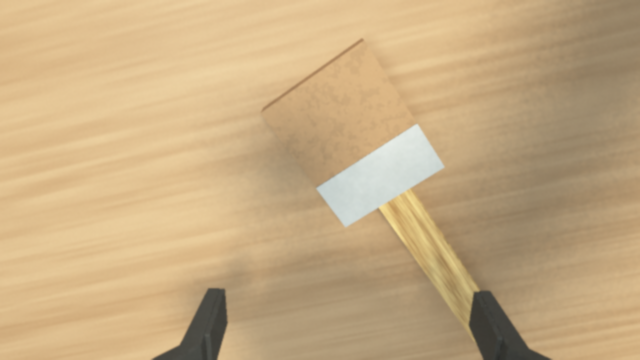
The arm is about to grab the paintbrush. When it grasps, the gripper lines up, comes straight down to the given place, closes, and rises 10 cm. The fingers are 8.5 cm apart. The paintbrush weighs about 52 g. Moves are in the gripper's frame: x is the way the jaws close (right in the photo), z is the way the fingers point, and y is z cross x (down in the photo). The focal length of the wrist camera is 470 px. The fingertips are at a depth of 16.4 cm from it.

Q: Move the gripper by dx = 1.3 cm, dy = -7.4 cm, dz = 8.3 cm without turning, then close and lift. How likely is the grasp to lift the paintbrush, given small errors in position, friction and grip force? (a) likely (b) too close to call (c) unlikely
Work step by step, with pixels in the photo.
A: Open fingertips: (280, 58) and (467, 60)
Their height above the table: 0.6 cm
Way in: clear.
The fingers overlap it by 0.6 cm from their tips.
They meet a corner or a slope.
That's too steep for friction to hold.
Answer: c

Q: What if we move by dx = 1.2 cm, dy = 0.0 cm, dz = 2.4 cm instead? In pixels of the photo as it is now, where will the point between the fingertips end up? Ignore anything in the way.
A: (375, 269)

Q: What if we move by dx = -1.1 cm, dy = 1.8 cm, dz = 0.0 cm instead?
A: (317, 348)

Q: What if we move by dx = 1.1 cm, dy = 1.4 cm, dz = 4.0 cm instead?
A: (367, 276)

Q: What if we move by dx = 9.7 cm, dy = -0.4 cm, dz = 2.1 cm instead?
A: (596, 266)

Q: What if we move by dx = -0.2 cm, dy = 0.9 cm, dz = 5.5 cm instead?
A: (337, 249)

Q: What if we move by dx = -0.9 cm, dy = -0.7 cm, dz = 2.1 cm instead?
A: (323, 259)

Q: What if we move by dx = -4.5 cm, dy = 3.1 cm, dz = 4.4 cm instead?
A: (244, 302)
